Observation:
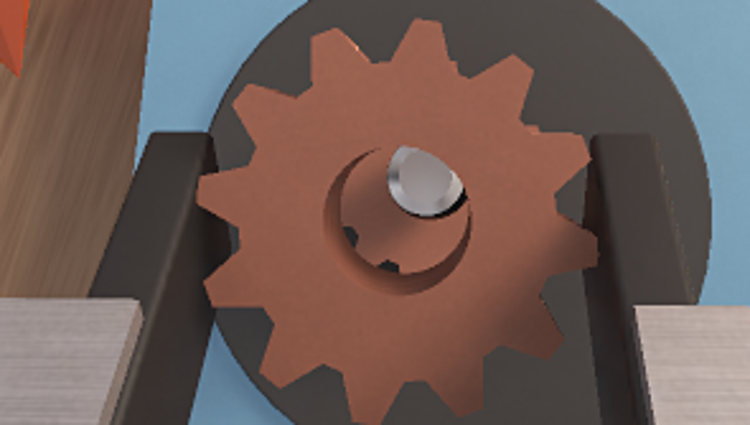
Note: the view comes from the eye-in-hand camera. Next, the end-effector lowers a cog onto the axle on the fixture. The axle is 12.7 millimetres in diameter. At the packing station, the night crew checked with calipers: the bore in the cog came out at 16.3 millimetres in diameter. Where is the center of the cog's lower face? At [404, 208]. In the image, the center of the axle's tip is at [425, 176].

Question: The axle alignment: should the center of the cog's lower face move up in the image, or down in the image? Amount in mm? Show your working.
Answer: Leading end at [404, 208], axle at [425, 176]
Gap along the axis ≈ 37.2 mm
Pushed straight on, it lands at [416, 201]
Its miss has a component of 25.5 px down in the image
Scale that way ≈ 6.24 px/mm
Offset = 25.5 / 6.24 = 4.1 mm
=> Up, 4.1 mm
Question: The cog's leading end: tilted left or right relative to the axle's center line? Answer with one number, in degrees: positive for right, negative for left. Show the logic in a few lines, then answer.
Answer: Leading end at [404, 208]
10 mm back along its center line: [400, 214]
If it were straight, that would be at [399, 210]
The difference has a component of 0.8 px right
At about 8.56 px/mm, that's 0.8 / 8.56 = 0.1 mm
Its tail end leans asin(0.1 / 10) = 1° that way, so its leading end points left
=> -1
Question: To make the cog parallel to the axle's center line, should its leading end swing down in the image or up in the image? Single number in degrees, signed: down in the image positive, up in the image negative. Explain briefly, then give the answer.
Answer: Leading end at [404, 208]
10 mm back along its center line: [400, 214]
If it were straight, that would be at [399, 210]
The difference has a component of 4.0 px down in the image
At about 8.64 px/mm, that's 4.0 / 8.64 = 0.5 mm
Its tail end leans asin(0.5 / 10) = 3° that way, so its leading end points up in the image
=> +3
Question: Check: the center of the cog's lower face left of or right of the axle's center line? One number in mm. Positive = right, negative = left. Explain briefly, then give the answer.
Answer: Leading end at [404, 208], axle at [425, 176]
Gap along the axis ≈ 37.2 mm
Pushed straight on, it lands at [416, 201]
Its miss has a component of 9.2 px left
Scale that way ≈ 6.2 px/mm
Offset = 9.2 / 6.2 = 1.5 mm
=> -1.5
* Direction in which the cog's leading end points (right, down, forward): [0.03, 0.04, 1.00]
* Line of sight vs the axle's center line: 2°
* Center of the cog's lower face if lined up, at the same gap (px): [416, 175]
